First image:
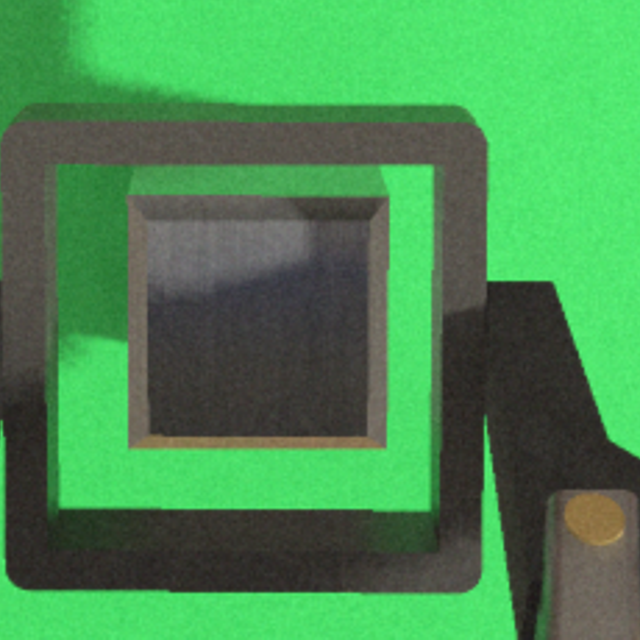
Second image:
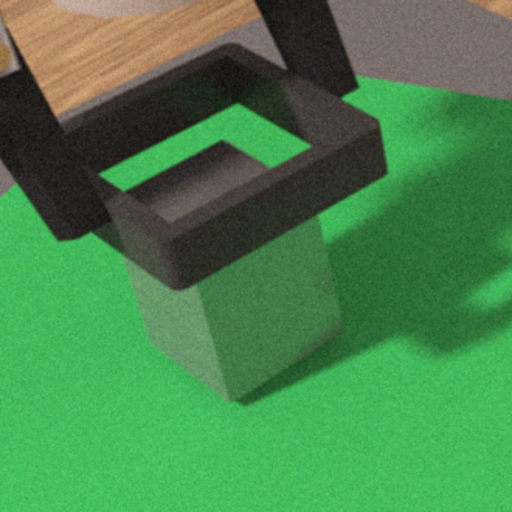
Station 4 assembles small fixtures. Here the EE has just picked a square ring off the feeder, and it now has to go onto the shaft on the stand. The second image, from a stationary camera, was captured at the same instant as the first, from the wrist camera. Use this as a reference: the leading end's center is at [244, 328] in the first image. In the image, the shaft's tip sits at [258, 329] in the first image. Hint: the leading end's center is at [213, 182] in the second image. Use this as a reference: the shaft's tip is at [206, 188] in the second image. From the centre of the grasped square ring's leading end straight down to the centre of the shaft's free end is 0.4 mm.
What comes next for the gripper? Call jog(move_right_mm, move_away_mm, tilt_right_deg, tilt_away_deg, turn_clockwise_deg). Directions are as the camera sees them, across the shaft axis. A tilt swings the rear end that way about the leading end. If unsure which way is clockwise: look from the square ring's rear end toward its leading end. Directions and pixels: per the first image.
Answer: jog(1.3, 0.2, 0, 0, 0)
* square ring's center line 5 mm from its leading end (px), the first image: [243, 344]
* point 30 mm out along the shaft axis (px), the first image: [260, 442]
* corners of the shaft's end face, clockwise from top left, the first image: [147, 221], [369, 221], [367, 436], [148, 436]
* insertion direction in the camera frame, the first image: [0.01, -0.10, 0.99]
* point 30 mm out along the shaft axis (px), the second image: [162, 27]
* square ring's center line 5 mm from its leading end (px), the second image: [206, 157]
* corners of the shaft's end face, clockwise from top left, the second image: [119, 193], [221, 139], [293, 182], [189, 240]
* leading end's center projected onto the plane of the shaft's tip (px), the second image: [213, 185]
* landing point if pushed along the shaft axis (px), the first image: [244, 327]

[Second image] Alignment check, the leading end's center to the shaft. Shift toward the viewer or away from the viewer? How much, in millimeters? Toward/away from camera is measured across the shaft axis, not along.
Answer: 0.4 mm toward
